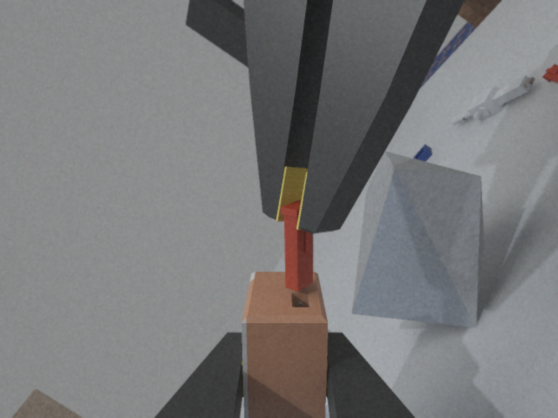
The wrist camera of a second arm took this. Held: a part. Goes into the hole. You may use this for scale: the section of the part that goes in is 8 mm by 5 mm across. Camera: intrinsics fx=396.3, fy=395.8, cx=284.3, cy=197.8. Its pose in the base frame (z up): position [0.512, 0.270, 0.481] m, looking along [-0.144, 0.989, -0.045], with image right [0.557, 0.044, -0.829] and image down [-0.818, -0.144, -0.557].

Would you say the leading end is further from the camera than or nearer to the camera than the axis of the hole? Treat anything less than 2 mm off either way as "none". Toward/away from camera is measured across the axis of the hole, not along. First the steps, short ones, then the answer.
Leading end at [299, 284], hole at [300, 300]
Gap along the axis ≈ 1.6 mm
Pushed straight in, it lands at [299, 289]
Its miss has a component of 10.1 px further from the camera
Scale that way ≈ 1.58 px/mm
Offset = 10.1 / 1.58 = 6.4 mm
=> further
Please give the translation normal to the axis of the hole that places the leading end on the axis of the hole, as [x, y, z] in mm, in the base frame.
[-0.2, -6.4, -0.7]
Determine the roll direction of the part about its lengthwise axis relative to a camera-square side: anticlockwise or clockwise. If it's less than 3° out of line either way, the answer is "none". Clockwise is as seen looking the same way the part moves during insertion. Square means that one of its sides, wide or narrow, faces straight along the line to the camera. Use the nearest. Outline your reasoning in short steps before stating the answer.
Across its leading end, its midline runs from [292, 282] to [306, 287]
Square to the camera, that would run from [291, 284] to [307, 284]
So it's rolled about 36° clockwise
=> clockwise
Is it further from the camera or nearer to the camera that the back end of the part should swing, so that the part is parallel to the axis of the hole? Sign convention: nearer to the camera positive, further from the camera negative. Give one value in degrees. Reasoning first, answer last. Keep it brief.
Leading end at [299, 284]
20 mm back along its center line: [298, 221]
If it were straight, that would be at [300, 220]
The difference has a component of 0.9 px nearer to the camera
At about 0.98 px/mm, that's 0.9 / 0.98 = 0.9 mm
Its back end leans asin(0.9 / 20) = 3° that way, so its leading end points further from the camera
=> -3
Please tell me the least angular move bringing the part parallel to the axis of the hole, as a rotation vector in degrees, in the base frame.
[-1, 1, 2]
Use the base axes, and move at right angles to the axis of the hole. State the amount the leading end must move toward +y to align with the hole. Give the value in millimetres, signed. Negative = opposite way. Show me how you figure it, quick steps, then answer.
Move to the right ≈ 0.5 mm, along [0.55, 0.00, -0.83]
Move further from the camera ≈ -6.4 mm, along [0.07, 1.00, 0.05]
y: 0.5 × 0.0 + -6.4 × 1.0 = -6.4 mm
=> -6.4
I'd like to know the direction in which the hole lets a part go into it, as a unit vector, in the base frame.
[-0.83, 0.08, -0.55]
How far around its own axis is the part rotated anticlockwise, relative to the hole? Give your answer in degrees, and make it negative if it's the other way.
-38
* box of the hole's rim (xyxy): [291, 293, 311, 307]
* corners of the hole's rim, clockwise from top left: [291, 293], [309, 293], [311, 307], [292, 307]
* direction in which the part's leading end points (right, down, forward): [0.02, 0.96, 0.27]
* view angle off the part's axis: 62°
